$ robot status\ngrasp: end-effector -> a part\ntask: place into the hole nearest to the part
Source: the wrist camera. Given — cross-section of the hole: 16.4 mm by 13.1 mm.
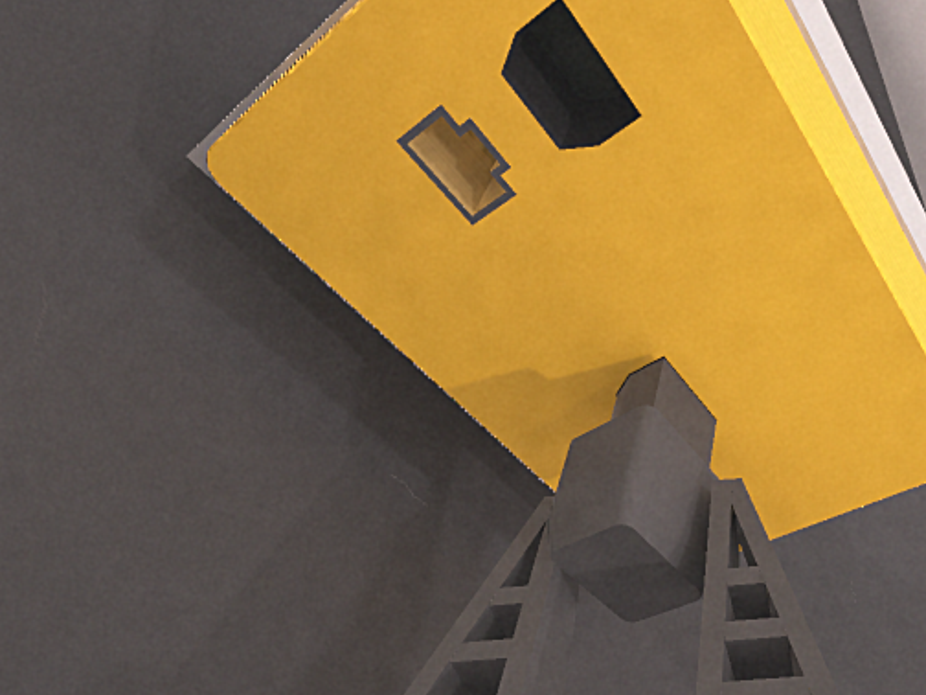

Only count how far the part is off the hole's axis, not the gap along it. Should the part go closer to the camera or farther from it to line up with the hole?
Farther

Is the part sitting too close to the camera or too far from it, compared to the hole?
Too close

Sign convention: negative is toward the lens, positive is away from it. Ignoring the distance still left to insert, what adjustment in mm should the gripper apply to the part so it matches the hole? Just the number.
2
